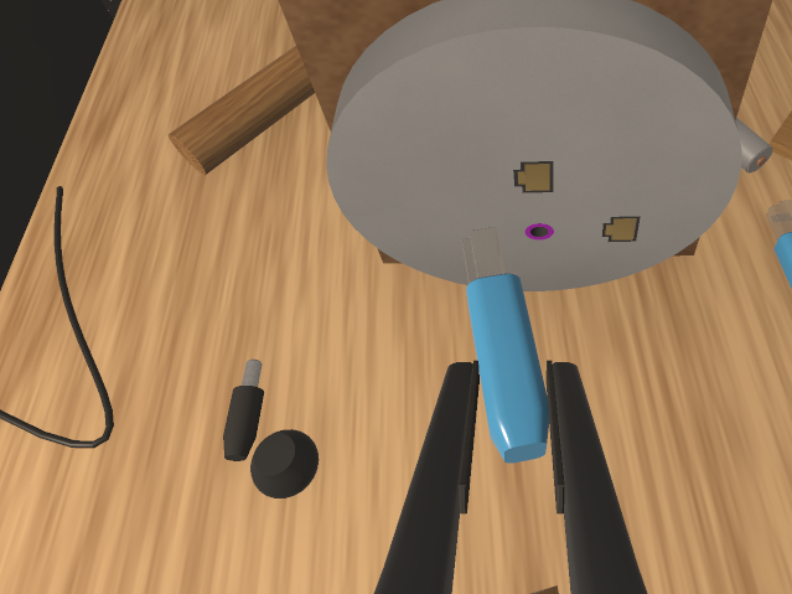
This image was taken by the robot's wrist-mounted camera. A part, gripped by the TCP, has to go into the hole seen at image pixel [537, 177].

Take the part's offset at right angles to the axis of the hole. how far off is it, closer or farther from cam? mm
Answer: closer, 10.2 mm
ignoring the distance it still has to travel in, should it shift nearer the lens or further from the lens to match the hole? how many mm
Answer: further from the lens, 10.2 mm
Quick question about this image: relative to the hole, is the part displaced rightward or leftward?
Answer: It's displaced leftward.
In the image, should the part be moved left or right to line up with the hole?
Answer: Right
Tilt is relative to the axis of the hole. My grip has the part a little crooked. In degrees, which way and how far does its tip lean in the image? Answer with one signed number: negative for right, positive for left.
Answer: 11°
